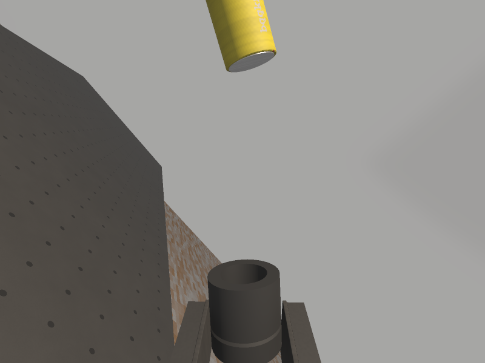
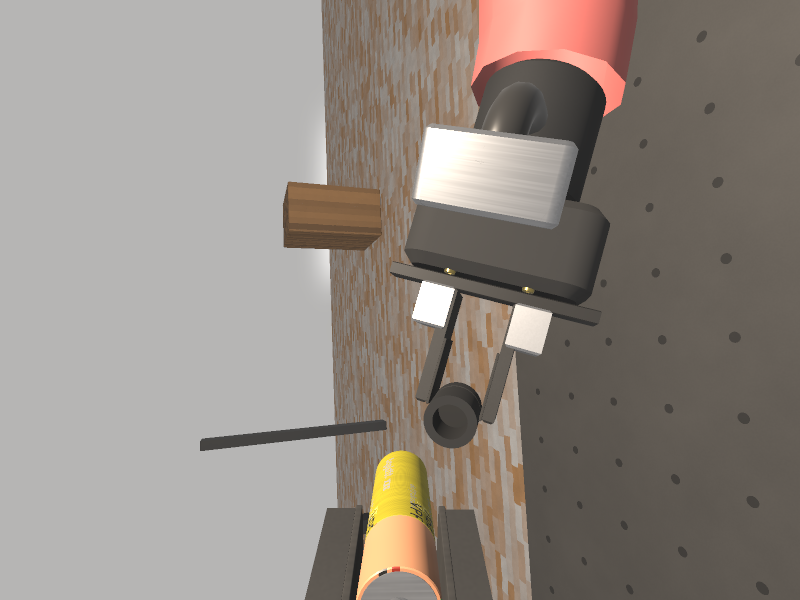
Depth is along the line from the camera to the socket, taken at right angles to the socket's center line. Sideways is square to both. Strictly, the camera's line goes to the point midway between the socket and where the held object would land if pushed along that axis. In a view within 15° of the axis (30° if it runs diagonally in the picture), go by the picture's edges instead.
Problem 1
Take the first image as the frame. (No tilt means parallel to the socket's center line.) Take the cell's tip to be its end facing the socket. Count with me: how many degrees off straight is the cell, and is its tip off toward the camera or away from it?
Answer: 6 degrees, away from the camera.
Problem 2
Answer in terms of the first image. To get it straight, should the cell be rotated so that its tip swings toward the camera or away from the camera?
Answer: Toward the camera
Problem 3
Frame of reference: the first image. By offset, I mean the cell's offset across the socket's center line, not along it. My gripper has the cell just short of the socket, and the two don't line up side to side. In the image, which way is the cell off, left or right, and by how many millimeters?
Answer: Right, 5.0 mm
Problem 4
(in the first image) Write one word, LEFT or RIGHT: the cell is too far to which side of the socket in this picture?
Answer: RIGHT
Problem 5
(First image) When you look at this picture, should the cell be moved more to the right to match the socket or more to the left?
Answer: left
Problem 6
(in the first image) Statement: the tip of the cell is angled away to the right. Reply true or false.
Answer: true
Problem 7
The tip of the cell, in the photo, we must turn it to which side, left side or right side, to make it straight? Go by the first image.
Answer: left
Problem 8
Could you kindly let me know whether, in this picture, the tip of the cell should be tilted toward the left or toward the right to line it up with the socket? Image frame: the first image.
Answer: The tip should be tilted toward the left.
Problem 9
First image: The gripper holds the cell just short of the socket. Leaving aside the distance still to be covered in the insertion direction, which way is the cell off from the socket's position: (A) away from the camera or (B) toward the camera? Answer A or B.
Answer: B
